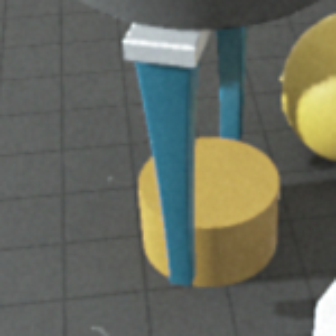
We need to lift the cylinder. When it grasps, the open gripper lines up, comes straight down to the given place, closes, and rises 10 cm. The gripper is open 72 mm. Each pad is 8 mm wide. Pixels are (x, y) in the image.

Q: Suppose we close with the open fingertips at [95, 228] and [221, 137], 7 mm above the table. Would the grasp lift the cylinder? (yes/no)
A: no
